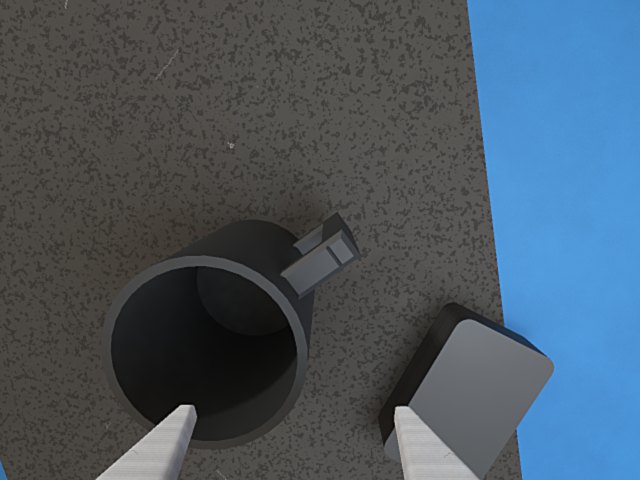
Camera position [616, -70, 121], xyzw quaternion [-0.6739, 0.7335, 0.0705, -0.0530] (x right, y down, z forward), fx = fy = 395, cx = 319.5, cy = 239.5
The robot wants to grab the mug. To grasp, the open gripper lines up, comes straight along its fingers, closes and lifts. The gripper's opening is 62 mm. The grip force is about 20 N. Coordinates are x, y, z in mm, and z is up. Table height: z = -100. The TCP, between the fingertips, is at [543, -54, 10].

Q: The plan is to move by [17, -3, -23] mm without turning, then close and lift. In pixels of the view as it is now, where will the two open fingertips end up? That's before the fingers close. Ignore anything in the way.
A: [217, 330] and [389, 331]

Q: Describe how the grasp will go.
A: It's held firmly, and lifts cleanly.

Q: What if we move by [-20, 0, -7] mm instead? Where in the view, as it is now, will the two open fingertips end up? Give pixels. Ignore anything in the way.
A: [211, 451] and [394, 453]

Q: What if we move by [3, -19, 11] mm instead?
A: [249, 421] and [470, 423]

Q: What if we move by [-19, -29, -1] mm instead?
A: [293, 458] and [487, 460]

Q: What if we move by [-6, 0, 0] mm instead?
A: [198, 429] and [395, 431]

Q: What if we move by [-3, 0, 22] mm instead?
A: [169, 473] and [409, 476]

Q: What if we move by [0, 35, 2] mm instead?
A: [81, 423] and [280, 424]

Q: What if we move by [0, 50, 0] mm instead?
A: [39, 422] and [235, 423]

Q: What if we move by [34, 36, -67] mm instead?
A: [157, 265] and [289, 265]
